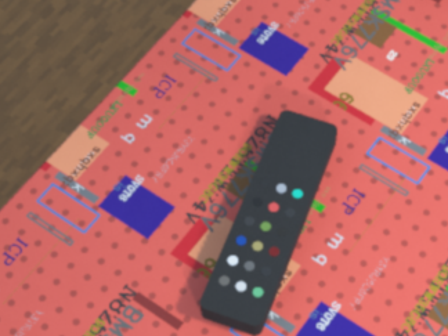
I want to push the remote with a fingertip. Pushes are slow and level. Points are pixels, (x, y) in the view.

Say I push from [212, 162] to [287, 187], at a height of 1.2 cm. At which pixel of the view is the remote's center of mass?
[271, 218]

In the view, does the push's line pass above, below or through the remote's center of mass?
Above it

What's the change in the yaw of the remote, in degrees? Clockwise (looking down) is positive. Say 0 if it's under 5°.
18
